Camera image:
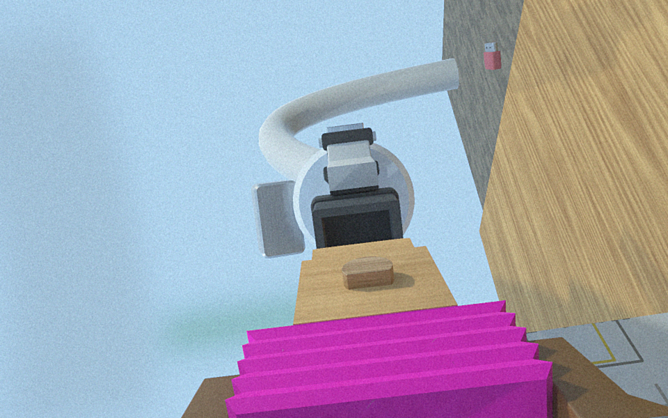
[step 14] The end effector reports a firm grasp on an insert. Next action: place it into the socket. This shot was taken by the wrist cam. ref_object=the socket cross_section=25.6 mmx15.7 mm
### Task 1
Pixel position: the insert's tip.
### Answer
[364, 269]

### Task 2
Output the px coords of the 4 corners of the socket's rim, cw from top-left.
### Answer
[321, 217], [391, 209], [396, 251], [326, 259]

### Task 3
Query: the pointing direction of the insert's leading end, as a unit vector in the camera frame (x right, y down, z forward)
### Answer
[-0.01, -0.28, 0.96]

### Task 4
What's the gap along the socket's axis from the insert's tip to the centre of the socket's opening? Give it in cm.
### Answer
Unclear when looking along the axis: probably 3.50 to 5.40 cm. A look from the side would settle it.

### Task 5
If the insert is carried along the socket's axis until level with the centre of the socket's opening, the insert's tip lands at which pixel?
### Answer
[357, 227]

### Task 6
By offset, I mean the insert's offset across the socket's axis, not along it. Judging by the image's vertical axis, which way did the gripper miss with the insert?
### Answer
Up

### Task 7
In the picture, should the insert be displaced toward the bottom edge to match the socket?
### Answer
Yes

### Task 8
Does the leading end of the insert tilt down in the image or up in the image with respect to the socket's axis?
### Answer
up

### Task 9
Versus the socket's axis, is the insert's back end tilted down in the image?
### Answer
yes

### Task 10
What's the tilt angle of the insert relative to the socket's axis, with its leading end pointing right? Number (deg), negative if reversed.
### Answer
-1

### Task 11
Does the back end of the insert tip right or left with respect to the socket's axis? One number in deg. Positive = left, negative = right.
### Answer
-1

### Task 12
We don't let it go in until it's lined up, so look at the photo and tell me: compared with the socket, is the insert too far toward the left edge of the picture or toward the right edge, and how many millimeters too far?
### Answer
Toward the left edge, 0.6 mm

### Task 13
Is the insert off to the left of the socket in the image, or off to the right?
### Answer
It's off to the left.
